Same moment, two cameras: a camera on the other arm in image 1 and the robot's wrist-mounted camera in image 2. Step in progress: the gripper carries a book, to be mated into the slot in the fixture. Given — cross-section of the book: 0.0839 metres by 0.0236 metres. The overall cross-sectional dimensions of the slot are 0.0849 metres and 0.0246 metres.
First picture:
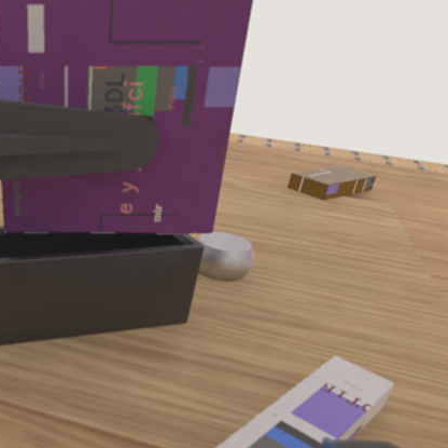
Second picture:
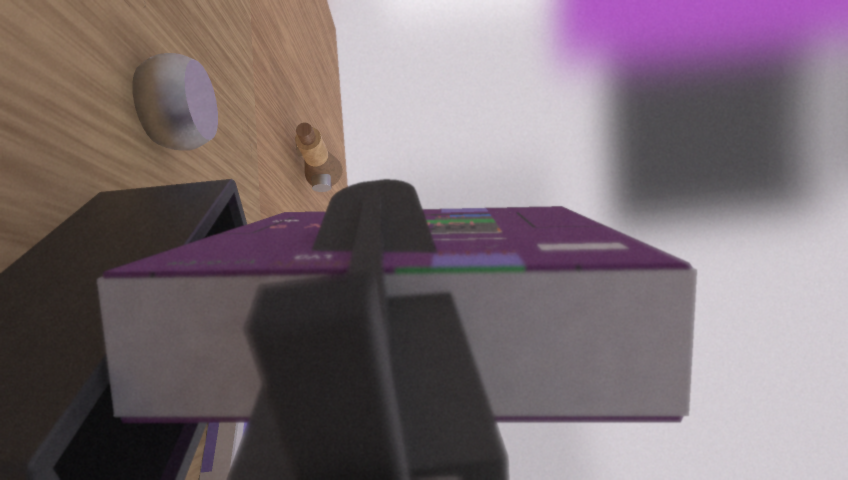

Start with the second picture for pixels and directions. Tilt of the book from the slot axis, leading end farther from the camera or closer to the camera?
farther
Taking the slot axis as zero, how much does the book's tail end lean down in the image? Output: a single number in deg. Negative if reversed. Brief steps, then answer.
Leading end at (225, 282)
50 mm back along its center line: (443, 279)
If it were straight, that would be at (441, 260)
The difference has a component of 19.0 px down in the image
At about 4.4 px/mm, that's 19.0 / 4.4 = 4.3 mm
Its tail end leans asin(4.3 / 50) = 5° that way, so its leading end points up in the image
So: 5
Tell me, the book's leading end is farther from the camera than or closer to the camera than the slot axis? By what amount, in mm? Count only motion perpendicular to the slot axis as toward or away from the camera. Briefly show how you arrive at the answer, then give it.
The second picture: leading end at (225, 282), slot at (197, 334)
The first picture: leading end at (106, 221), slot at (84, 237)
Let g be the gap along the axis, d the offset away from the second picture's camera, and s the offset downward in the second picture
s ≈ -10.7 mm
In the second picture it looks 6.4 mm out along the axis: 0.92 g + 0.4 d + 0.02 s = 6.4
In the first picture it looks 8.4 mm across the axis (right is positive): 0.98 d - 0.17 s = 8.4
Solving: g = 4.3 mm, d = 6.7 mm
So: farther, 6.7 mm
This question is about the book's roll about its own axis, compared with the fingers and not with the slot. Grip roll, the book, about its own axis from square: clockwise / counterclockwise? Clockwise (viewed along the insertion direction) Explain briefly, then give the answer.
Across its leading end, its midline runs from (221, 236) to (229, 327)
Square in the fingers, that would run from (214, 241) to (235, 320)
So it's rolled about 20° clockwise
So: clockwise
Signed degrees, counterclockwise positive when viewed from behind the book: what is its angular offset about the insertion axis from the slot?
-20
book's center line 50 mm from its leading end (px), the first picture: (113, 96)
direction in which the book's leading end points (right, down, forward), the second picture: [-1.00, 0.02, 0.05]
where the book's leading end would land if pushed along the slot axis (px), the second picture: (206, 284)
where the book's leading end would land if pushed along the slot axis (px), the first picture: (105, 231)
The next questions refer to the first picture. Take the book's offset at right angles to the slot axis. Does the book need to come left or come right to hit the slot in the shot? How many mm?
Left, 8.3 mm
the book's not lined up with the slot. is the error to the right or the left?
to the right
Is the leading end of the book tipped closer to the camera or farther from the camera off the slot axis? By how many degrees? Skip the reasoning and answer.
farther, 4 degrees
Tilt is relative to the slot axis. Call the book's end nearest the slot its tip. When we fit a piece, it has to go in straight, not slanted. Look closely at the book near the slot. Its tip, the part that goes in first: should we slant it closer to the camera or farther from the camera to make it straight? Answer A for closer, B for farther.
A
